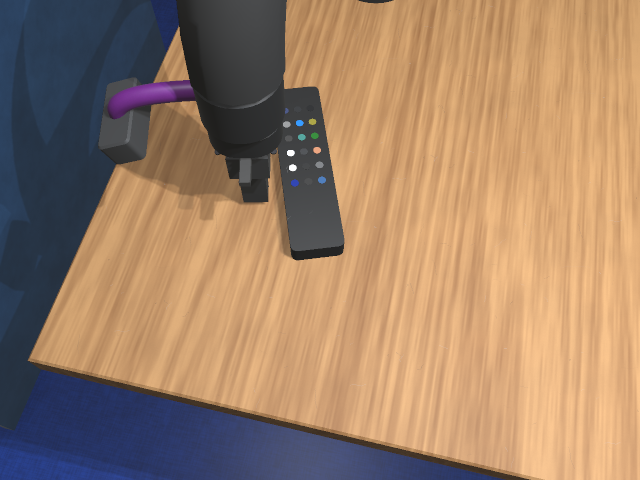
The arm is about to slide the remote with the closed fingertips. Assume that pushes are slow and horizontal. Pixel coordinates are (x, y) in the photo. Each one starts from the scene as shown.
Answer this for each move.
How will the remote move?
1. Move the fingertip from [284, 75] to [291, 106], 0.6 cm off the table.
It slides along with almost no turn.
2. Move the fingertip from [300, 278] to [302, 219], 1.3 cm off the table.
It slides along with almost no turn.
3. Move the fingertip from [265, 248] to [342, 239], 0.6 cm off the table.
It slides, and turns counterclockwise by about 30° (seen from above).
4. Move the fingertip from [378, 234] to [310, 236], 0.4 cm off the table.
It slides, and turns clockwise by about 20° (seen from above).
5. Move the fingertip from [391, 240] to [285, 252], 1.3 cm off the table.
It slides, and turns clockwise by about 30° (seen from above).
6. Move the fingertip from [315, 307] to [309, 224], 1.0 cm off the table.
It slides along with almost no turn.
